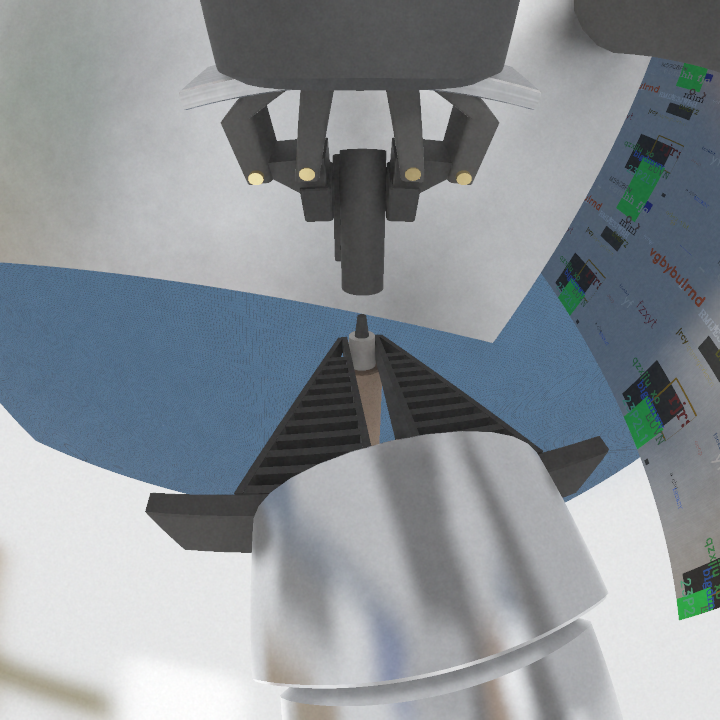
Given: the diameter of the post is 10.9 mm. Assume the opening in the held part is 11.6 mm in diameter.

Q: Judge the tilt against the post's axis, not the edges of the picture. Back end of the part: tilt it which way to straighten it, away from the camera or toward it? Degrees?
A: Away from the camera, 3.5°
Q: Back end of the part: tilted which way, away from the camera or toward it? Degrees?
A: Toward the camera, 3.5°
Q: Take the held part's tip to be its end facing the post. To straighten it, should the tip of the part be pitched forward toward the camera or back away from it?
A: The tip should be pitched forward toward the camera.
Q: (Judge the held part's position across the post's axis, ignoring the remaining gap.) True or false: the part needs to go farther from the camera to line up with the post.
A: False
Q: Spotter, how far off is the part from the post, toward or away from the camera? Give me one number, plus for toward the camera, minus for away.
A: -7.5 mm
